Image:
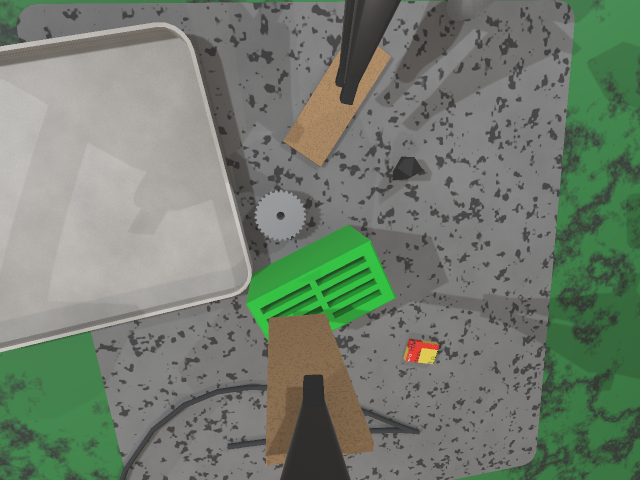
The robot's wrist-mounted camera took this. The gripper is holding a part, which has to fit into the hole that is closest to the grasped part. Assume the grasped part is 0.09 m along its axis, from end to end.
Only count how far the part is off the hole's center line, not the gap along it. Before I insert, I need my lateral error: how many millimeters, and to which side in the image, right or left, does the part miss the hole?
2 mm, right
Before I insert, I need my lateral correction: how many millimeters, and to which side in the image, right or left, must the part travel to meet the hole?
2 mm, left
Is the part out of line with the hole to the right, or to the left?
right
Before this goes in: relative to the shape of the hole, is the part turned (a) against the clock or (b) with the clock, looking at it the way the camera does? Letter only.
b
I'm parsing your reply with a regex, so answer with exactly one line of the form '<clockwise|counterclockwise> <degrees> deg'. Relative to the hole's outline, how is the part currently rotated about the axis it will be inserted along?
clockwise 25 deg
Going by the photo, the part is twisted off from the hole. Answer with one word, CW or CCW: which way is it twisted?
CW
